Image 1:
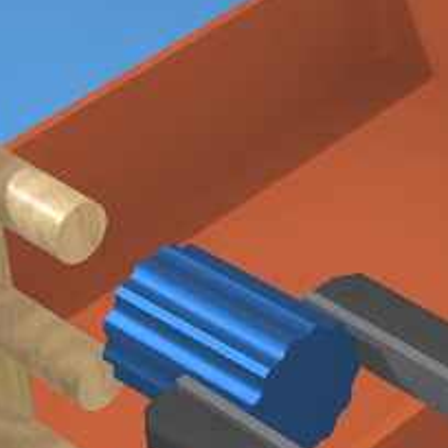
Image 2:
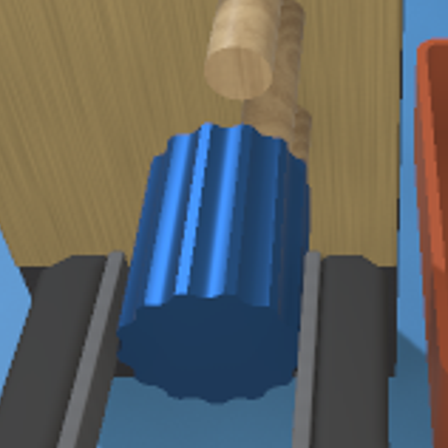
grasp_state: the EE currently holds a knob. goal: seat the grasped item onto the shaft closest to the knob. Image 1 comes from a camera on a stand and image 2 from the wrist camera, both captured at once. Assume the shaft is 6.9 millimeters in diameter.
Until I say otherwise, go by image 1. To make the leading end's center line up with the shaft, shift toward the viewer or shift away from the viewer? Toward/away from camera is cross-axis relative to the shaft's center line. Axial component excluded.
Toward
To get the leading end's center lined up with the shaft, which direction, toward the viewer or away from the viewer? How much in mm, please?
Toward, 4 mm
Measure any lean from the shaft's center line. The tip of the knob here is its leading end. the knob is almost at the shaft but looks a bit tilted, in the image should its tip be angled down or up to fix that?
its tip should be angled up.
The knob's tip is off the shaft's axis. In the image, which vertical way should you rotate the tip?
Up
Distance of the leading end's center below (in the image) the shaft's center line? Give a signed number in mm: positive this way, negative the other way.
3
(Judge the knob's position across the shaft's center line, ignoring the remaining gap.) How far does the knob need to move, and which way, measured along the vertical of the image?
3 mm toward the top
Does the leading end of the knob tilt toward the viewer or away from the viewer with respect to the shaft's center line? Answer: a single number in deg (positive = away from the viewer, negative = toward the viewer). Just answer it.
-1
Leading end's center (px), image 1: (158, 313)
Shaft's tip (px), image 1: (80, 233)
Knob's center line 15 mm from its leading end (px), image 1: (267, 375)
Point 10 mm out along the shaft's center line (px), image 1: (147, 272)
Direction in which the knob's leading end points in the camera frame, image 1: [-0.70, -0.42, 0.58]
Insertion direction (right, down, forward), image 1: [-0.68, -0.44, 0.59]
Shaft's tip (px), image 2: (238, 74)
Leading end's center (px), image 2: (230, 182)
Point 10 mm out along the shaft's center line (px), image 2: (226, 140)
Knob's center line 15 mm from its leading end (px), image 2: (216, 304)
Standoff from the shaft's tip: 11 mm
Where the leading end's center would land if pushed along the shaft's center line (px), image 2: (242, 109)
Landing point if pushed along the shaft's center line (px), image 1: (85, 269)
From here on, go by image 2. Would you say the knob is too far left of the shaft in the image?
No
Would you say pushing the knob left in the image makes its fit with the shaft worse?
No
